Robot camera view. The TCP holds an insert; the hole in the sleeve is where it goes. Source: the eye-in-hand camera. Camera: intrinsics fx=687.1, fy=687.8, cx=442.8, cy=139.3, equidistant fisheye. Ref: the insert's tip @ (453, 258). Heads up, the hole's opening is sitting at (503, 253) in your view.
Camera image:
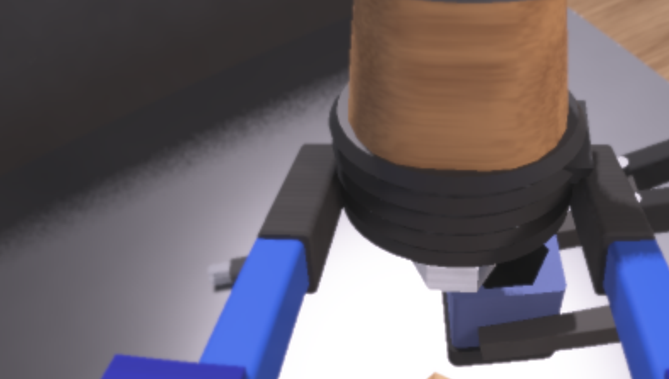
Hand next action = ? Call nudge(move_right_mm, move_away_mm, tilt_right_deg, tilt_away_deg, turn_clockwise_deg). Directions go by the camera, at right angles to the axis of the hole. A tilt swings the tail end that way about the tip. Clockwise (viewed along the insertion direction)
nudge(12.9, 10.1, -1, 2, -7)
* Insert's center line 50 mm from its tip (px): (457, 115)
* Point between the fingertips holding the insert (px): (456, 171)
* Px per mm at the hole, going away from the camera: 3.0
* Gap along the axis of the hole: 11.0 mm
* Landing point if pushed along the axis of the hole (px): (453, 282)
